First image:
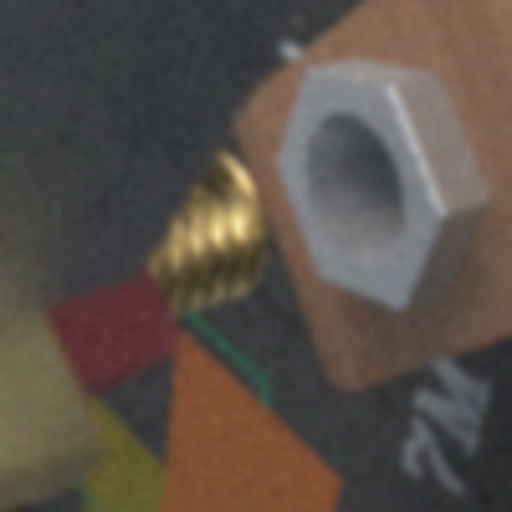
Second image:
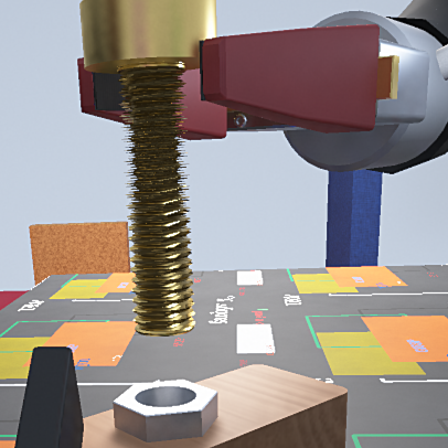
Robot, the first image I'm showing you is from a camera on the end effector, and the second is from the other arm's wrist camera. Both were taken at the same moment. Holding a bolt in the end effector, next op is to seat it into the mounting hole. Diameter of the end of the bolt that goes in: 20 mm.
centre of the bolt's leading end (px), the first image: (225, 219)
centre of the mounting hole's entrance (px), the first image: (353, 188)
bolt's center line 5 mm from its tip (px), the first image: (193, 228)
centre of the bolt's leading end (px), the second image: (164, 329)
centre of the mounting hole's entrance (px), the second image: (165, 396)
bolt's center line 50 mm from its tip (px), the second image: (156, 166)
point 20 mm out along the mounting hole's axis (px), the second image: (162, 337)
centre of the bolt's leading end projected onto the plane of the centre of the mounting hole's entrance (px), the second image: (167, 395)
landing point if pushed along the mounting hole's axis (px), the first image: (356, 183)
